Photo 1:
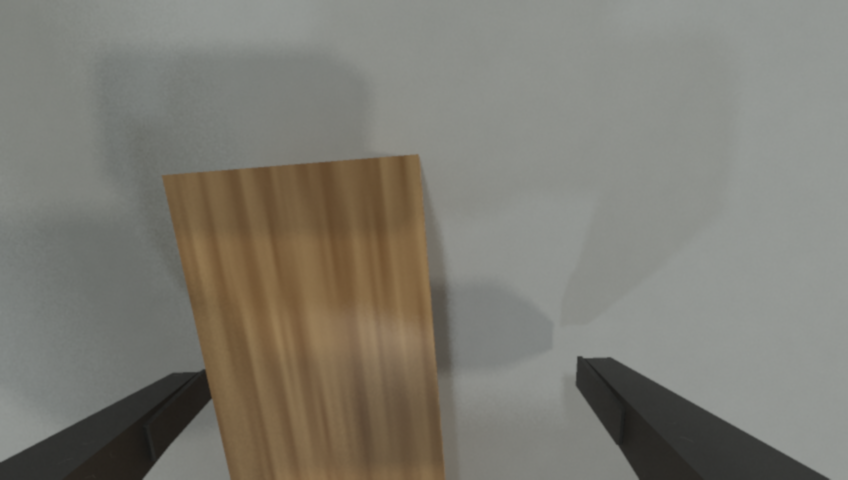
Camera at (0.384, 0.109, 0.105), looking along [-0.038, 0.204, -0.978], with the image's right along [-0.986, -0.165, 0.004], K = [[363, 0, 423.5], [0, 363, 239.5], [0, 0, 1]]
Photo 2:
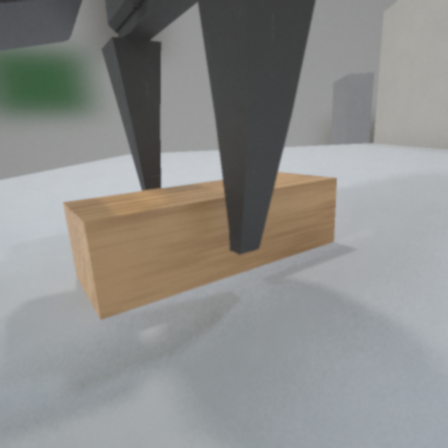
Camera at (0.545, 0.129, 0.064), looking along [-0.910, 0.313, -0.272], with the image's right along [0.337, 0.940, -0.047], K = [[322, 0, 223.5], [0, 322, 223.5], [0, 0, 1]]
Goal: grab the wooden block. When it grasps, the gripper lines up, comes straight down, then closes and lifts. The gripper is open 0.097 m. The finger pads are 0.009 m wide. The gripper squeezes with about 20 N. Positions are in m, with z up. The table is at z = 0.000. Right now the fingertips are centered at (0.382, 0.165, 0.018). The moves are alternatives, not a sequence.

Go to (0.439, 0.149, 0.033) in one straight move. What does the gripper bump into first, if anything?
The wooden block

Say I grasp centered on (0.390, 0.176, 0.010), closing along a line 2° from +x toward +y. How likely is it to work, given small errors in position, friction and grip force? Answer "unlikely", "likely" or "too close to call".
likely

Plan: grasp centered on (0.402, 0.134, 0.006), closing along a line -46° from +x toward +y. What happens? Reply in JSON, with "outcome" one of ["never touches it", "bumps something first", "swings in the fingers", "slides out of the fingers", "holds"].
{"outcome": "bumps something first"}

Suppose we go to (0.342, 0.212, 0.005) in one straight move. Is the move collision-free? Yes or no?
No

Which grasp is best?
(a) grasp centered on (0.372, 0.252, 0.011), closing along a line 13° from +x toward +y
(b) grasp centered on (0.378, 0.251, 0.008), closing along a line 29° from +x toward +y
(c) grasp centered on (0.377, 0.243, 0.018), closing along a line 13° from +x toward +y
(c)

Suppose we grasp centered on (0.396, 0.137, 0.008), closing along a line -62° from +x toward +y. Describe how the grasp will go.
A finger hits the wooden block on the way in.
